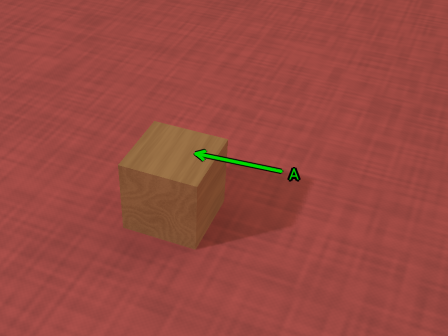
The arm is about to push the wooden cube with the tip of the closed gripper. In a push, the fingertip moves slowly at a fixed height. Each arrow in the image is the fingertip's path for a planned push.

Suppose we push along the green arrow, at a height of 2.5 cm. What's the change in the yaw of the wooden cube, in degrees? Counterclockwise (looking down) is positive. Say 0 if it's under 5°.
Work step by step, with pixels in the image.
The push goes from (281, 171) to (196, 153).
In the image, it goes mostly left.
The center of mass is at (174, 184). Projected to the push's height, it's at (174, 164).
The push's line passes above the center of mass.
Pushing left, above the center of mass, turns it counterclockwise.
Answer: 23
